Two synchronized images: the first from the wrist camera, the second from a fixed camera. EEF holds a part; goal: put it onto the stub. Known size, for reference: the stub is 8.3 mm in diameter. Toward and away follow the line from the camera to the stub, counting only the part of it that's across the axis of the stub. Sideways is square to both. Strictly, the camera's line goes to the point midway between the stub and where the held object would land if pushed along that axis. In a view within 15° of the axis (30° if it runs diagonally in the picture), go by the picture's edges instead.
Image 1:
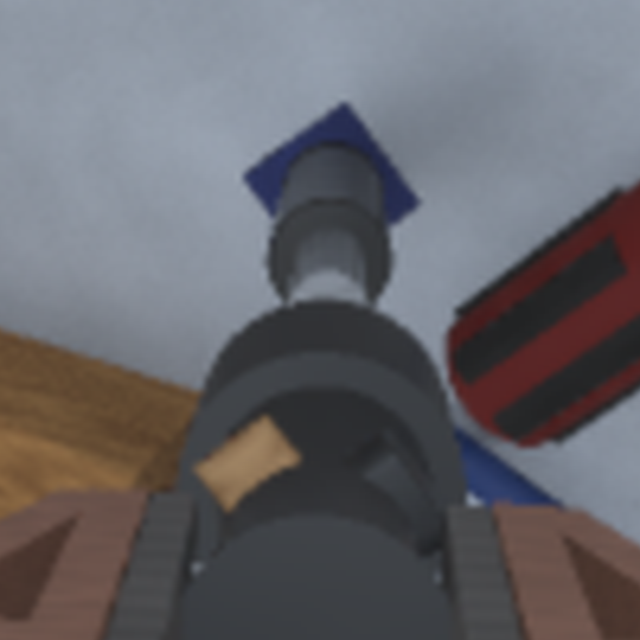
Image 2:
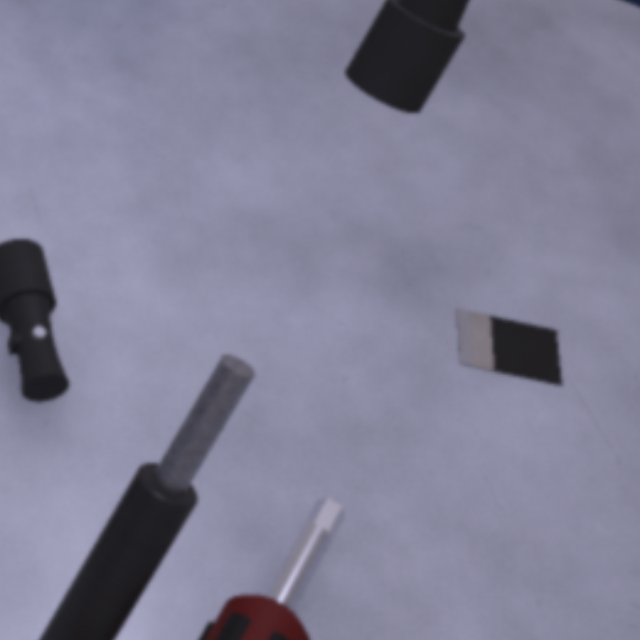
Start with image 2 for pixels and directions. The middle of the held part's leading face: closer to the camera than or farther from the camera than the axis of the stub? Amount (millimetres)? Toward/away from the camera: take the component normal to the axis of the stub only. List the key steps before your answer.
Leading end at (381, 92), stub at (238, 365)
Gap along the axis ≈ 68.9 mm
Pushed straight on, it lands at (228, 353)
Its miss has a component of 6.2 px farther from the camera
Scale that way ≈ 1.75 px/mm
Offset = 6.2 / 1.75 = 3.5 mm
Final answer: 3.5 mm farther

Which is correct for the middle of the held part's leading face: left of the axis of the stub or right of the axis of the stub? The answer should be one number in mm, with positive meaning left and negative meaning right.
3.2
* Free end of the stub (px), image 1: (327, 311)
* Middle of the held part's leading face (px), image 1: (324, 422)
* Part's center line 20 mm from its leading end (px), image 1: (321, 501)
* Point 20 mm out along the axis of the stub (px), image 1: (326, 349)
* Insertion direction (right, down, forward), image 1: [0.01, -0.25, 0.97]
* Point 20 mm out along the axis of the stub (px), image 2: (281, 293)
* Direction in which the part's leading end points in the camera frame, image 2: [-0.40, 0.84, 0.36]
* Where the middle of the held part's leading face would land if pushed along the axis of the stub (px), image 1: (330, 266)

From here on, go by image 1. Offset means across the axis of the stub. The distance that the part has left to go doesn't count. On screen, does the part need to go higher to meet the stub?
No

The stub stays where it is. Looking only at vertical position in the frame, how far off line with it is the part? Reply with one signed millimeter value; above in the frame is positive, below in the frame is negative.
+4.8 mm
